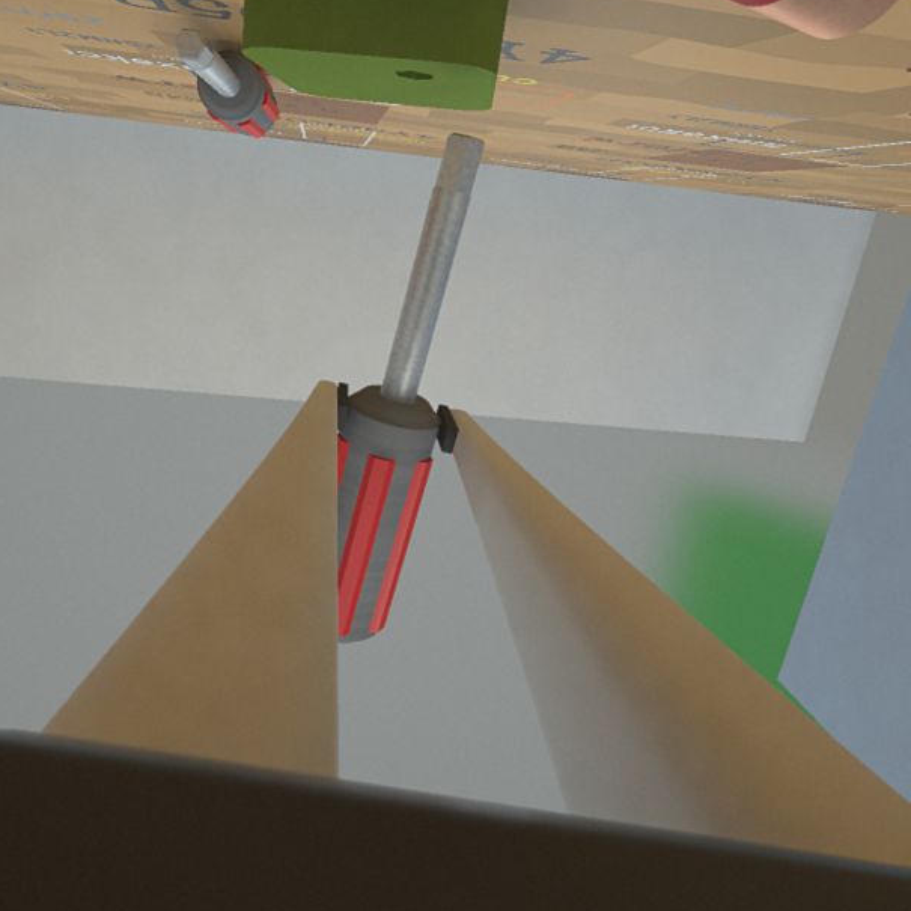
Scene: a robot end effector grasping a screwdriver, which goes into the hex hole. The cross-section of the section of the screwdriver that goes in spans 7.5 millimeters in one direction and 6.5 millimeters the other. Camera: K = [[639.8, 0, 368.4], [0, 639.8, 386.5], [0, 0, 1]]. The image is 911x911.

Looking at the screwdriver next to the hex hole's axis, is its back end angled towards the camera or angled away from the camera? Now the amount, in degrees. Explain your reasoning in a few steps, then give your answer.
Tip at [466, 136]
50 mm back along its center line: [400, 385]
If it were straight, that would be at [430, 391]
The difference has a component of 0.3 px away from the camera
At about 1.28 px/mm, that's 0.3 / 1.28 = 0.2 mm
Its back end leans asin(0.2 / 50) = 0° that way
So: 0 degrees

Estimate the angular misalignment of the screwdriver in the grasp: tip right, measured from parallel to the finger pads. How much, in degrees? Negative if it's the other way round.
0

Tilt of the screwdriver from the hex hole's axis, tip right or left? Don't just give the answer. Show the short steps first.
Tip at [466, 136]
50 mm back along its center line: [400, 385]
If it were straight, that would be at [430, 391]
The difference has a component of 30.8 px left
At about 4.8 px/mm, that's 30.8 / 4.8 = 6.4 mm
Its back end leans asin(6.4 / 50) = 7° that way, so its tip points right
So: Right

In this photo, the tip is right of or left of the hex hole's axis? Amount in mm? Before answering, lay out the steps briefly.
Tip at [466, 136], hex hole at [414, 75]
Gap along the axis ≈ 9.6 mm
Pushed straight in, it lands at [474, 81]
Its miss has a component of 60.4 px right
Scale that way ≈ 5.45 px/mm
Offset = 60.4 / 5.45 = 11.1 mm
So: Right, 11.1 mm
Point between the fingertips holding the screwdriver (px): [390, 405]
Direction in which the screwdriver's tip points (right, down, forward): [0.23, -0.93, -0.28]
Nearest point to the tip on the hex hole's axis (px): [408, 130]
